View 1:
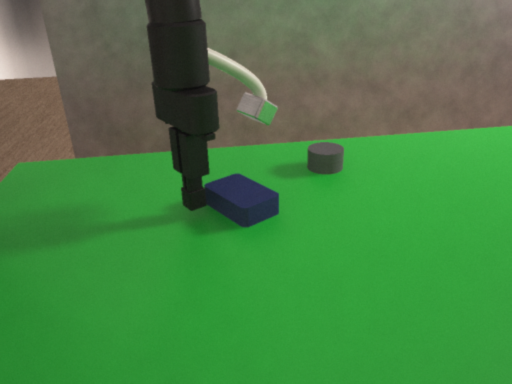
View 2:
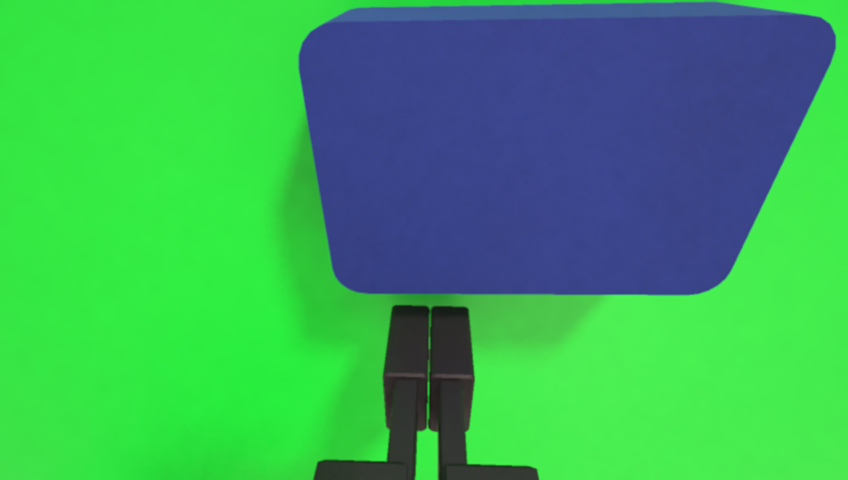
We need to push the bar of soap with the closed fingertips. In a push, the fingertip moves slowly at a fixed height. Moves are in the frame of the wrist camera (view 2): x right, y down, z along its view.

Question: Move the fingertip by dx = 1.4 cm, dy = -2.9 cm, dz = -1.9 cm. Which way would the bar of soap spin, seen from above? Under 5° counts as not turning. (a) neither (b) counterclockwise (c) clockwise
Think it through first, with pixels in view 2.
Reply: The push goes from [429, 333] to [495, 219].
In view 2, it goes mostly up.
The center of mass is at [530, 157].
The push's line passes through the center of mass.
Pushing up, through the center of mass, slides it with almost no turn.
Answer: a

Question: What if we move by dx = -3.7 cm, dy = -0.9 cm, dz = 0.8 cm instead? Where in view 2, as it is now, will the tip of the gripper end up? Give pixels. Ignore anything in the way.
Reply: [297, 293]

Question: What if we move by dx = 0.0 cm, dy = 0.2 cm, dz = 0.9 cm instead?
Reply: [429, 332]

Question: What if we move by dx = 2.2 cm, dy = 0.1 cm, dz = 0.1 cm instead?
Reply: [512, 338]

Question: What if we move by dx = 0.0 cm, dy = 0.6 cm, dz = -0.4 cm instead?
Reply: [429, 359]

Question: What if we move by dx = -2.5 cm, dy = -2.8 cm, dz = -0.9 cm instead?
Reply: [325, 224]
